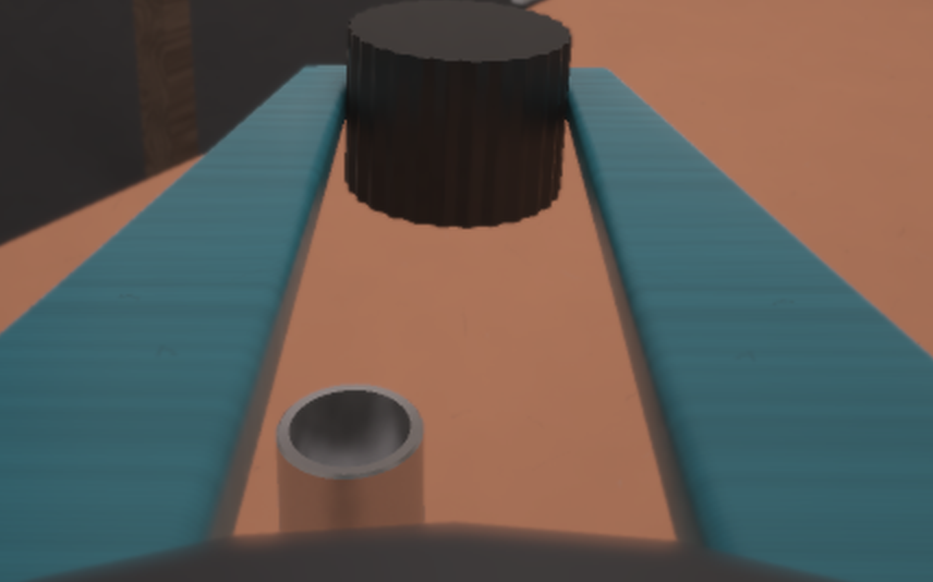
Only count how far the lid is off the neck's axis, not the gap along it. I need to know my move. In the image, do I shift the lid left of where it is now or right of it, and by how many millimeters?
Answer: Left of it, 14.4 mm

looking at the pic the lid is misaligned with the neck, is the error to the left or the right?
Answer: to the right

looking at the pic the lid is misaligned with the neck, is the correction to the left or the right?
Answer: to the left

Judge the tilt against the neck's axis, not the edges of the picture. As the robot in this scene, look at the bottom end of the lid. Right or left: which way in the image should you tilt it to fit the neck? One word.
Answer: right

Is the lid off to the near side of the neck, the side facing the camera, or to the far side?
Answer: near

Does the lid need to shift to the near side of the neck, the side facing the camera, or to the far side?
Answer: far

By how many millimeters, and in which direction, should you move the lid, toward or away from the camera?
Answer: 7.0 mm away from the camera
